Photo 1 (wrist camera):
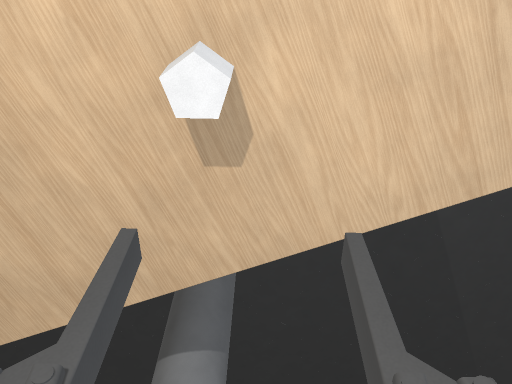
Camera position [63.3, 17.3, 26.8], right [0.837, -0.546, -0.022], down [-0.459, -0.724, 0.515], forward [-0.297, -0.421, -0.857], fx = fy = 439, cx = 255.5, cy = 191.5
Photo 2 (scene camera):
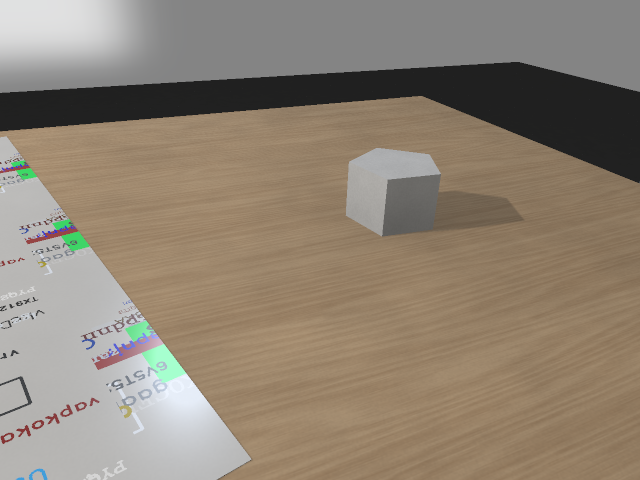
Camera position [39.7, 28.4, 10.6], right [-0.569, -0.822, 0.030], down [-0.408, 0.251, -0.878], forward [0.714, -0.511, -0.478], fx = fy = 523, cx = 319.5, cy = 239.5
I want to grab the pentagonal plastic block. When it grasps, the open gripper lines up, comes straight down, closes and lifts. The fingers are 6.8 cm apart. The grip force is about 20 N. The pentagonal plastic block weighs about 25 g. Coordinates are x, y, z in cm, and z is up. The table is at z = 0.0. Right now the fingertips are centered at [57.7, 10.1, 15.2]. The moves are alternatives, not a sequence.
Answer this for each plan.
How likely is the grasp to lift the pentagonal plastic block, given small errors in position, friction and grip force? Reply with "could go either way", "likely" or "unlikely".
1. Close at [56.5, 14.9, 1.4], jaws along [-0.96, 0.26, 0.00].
could go either way
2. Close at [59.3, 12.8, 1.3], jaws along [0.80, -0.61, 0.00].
unlikely
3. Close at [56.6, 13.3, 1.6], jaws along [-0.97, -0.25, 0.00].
likely
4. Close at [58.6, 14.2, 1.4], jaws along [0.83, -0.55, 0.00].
unlikely
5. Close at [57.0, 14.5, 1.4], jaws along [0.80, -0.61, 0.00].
unlikely
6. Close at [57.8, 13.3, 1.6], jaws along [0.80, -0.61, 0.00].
unlikely
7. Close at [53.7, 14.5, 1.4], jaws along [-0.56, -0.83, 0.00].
unlikely
